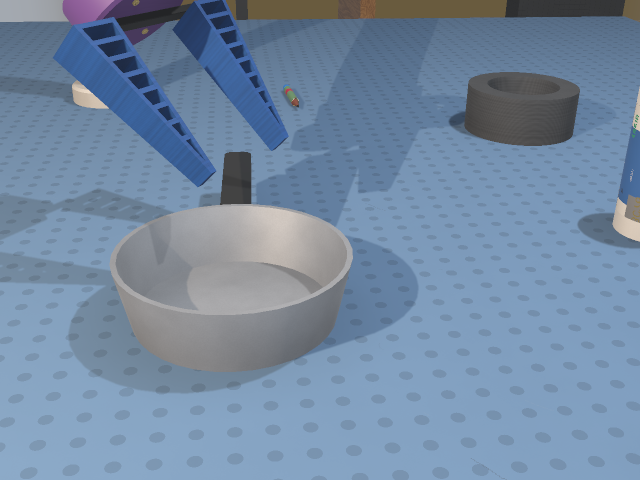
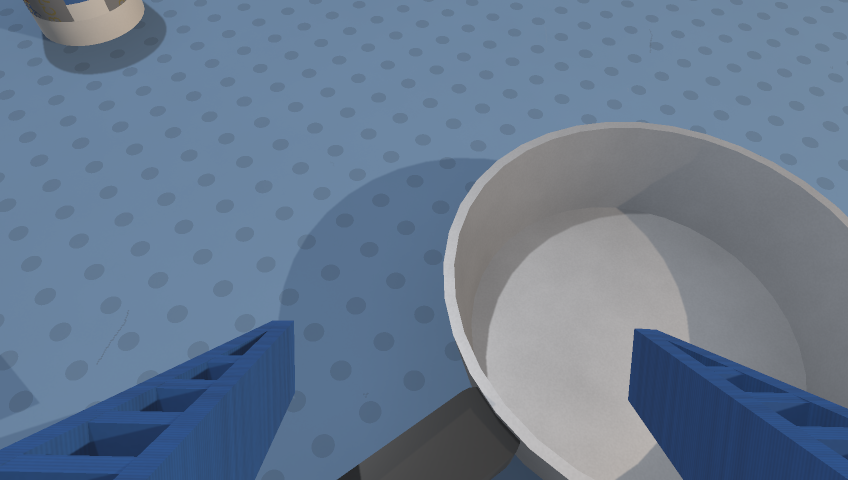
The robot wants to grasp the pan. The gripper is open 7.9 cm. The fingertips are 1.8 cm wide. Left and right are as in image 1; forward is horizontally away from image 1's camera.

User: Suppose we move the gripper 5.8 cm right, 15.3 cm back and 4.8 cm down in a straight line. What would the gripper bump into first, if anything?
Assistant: The pan
